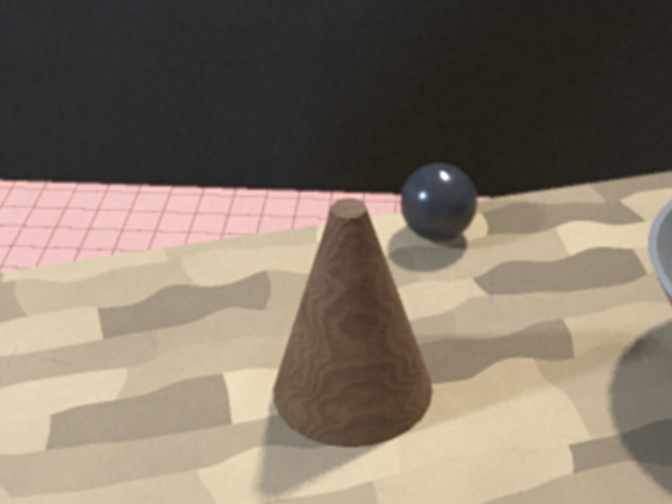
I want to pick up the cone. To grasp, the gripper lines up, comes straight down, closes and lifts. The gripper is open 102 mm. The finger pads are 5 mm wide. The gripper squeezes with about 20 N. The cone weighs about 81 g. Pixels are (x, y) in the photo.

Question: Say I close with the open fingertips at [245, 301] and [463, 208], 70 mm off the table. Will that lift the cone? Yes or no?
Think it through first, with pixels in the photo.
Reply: Way in: clear.
The fingers overlap it by 23 mm from their tips.
Width at the pads: 26 mm
Once gripped, the pads press on it about 15° from head-on.
Weight: about 81 g
Center of mass: [351, 338], 0 mm horizontally from the middle of where it's gripped
The pads can hold that.
Answer: Yes
